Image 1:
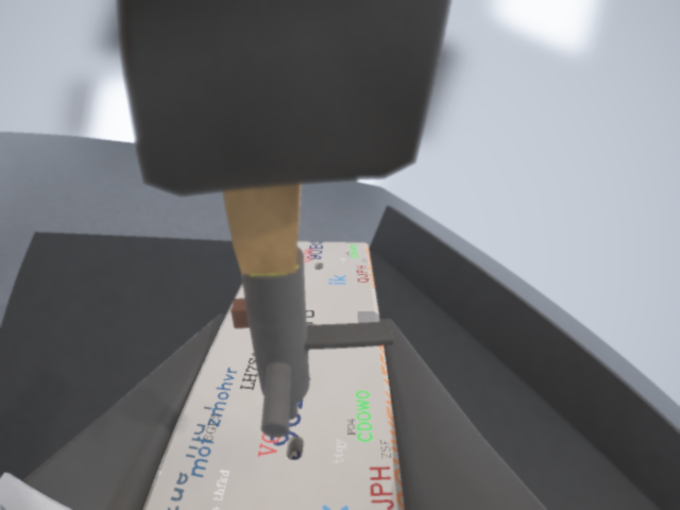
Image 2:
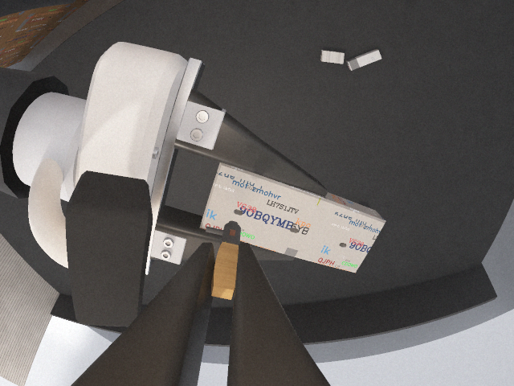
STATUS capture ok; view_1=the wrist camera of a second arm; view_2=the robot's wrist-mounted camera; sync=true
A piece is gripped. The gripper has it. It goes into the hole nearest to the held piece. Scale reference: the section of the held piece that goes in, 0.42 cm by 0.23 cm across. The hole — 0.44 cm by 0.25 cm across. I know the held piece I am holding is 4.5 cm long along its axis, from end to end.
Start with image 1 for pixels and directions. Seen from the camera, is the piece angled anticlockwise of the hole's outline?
Yes
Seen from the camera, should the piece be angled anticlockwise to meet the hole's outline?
No
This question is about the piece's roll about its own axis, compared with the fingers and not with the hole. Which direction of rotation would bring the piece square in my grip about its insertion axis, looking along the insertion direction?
Counterclockwise
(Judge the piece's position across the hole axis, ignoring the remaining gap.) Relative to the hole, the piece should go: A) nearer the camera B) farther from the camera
B
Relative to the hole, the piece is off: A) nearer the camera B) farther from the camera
A
